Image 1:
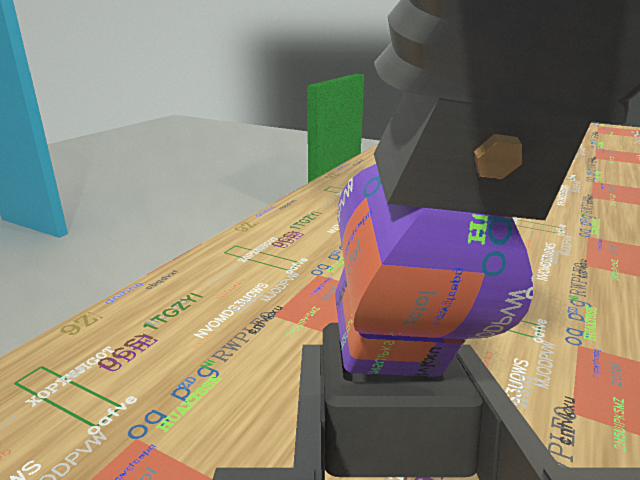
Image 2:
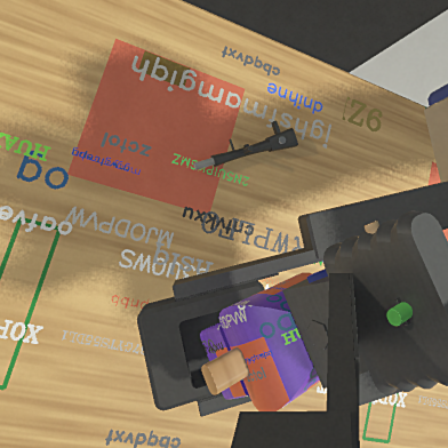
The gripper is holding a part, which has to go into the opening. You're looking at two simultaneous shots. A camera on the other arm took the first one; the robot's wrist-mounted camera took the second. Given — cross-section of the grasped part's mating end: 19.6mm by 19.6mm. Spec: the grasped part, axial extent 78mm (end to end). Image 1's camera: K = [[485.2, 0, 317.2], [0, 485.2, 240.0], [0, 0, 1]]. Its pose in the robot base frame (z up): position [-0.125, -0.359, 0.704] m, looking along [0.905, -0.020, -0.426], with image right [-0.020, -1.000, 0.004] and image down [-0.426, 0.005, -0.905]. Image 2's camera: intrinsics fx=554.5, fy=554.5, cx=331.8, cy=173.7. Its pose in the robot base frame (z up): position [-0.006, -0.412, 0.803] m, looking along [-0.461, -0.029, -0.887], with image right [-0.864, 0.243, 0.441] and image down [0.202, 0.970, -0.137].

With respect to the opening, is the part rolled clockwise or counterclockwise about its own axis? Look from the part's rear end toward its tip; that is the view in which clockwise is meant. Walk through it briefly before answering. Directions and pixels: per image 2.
Across its tip, its midline runs from (226, 320) to (251, 383)
Matched to the opening, that would run from (229, 319) to (248, 384)
So it's rolled about 7° counterclockwise
=> counterclockwise
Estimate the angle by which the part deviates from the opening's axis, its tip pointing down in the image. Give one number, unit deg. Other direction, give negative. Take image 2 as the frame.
17
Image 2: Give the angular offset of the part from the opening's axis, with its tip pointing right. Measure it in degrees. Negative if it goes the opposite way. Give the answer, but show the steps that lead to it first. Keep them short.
Tip at (238, 351)
50 mm back along its center line: (356, 318)
If it were straight, that would be at (260, 407)
The difference has a component of 103.2 px right
At about 4.71 px/mm, that's 103.2 / 4.71 = 21.9 mm
Its rear end leans asin(21.9 / 50) = 26° that way, so its tip points left
=> -26
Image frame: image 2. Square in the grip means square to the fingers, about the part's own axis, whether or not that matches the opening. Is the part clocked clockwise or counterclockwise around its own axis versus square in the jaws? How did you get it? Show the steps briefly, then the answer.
Across its tip, its midline runs from (226, 320) to (251, 383)
Square in the fingers, that would run from (241, 318) to (236, 386)
So it's rolled about 31° counterclockwise
=> counterclockwise
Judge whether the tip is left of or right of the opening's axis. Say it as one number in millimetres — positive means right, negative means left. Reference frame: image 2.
5.0
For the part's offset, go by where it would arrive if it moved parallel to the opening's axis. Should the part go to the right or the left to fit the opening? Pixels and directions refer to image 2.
It should go to the left.
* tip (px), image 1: (385, 333)
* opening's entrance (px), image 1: (387, 357)
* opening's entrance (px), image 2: (219, 346)
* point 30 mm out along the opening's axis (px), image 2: (225, 372)
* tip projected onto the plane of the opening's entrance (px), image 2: (236, 346)
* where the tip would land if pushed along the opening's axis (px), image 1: (384, 368)
